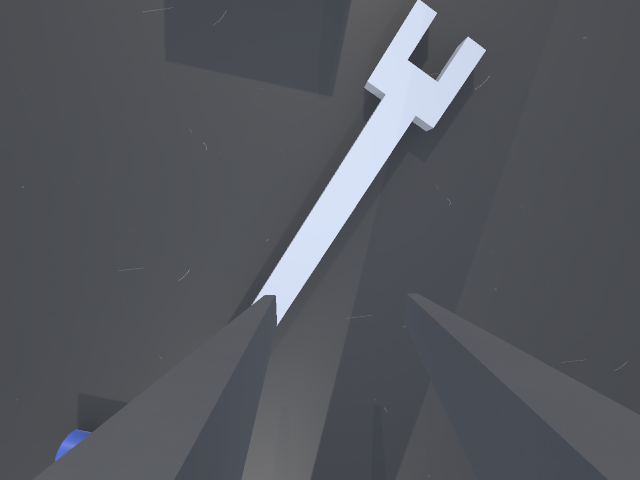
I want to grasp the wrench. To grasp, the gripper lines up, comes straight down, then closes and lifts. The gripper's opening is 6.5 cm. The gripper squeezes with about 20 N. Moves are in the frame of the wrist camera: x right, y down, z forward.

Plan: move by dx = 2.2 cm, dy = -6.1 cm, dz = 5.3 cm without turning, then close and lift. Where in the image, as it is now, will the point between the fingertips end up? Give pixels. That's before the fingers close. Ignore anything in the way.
[368, 202]

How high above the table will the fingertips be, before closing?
0.9 cm

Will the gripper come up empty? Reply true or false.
true
